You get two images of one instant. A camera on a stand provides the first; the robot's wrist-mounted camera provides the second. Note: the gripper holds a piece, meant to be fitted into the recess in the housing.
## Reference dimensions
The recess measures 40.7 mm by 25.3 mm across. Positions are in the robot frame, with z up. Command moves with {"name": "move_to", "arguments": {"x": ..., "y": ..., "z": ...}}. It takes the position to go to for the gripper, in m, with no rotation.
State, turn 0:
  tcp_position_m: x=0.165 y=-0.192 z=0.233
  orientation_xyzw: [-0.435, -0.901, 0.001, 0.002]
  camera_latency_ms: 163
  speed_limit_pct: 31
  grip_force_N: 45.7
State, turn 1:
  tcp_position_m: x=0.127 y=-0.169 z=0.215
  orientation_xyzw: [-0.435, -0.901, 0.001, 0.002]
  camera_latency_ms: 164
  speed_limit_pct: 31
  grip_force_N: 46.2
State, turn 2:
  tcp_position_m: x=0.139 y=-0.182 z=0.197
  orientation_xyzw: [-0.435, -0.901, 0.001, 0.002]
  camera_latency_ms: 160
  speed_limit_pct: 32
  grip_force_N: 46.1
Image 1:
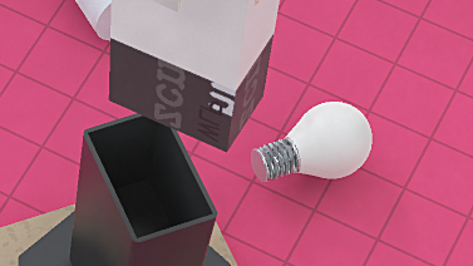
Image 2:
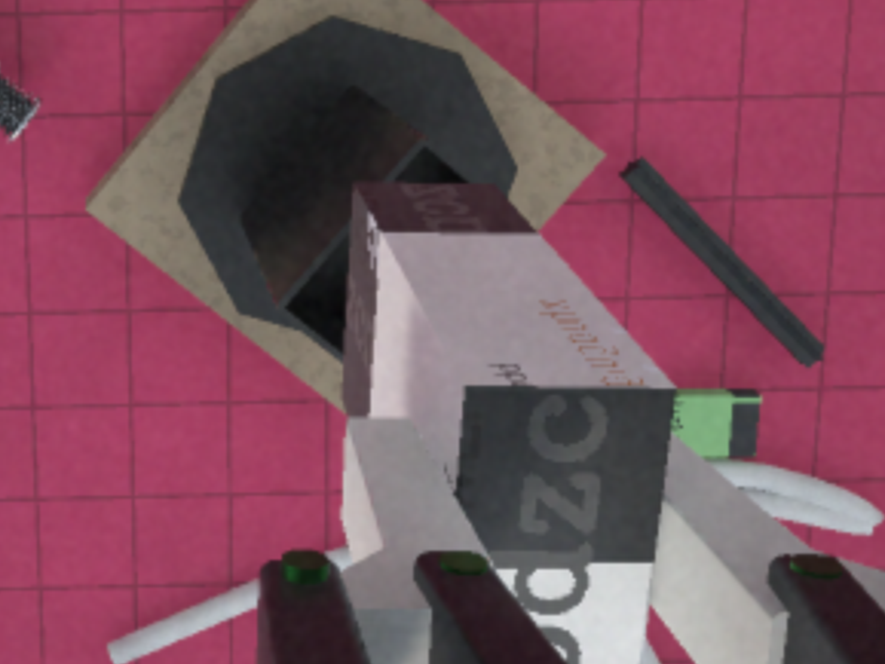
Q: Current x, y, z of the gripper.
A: x=0.139 y=-0.182 z=0.197

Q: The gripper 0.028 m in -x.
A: {"name": "move_to", "arguments": {"x": 0.111, "y": -0.182, "z": 0.197}}

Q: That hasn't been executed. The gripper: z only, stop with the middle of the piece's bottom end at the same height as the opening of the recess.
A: {"name": "move_to", "arguments": {"x": 0.139, "y": -0.182, "z": 0.161}}

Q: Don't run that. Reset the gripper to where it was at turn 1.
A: {"name": "move_to", "arguments": {"x": 0.127, "y": -0.169, "z": 0.215}}
